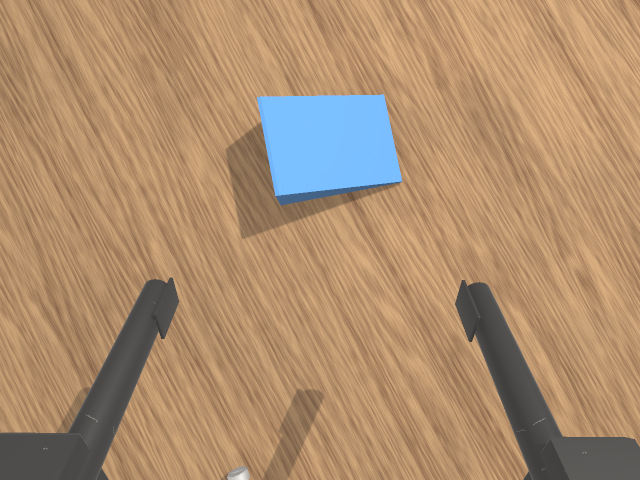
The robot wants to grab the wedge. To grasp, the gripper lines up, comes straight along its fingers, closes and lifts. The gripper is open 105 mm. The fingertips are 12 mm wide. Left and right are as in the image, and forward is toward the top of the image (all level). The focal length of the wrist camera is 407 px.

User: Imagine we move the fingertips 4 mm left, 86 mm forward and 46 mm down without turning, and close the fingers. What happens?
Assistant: The fingers miss it, and close on air.

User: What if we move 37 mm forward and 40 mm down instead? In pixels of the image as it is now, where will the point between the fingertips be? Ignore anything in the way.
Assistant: (317, 208)

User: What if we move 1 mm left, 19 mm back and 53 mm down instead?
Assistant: (315, 322)
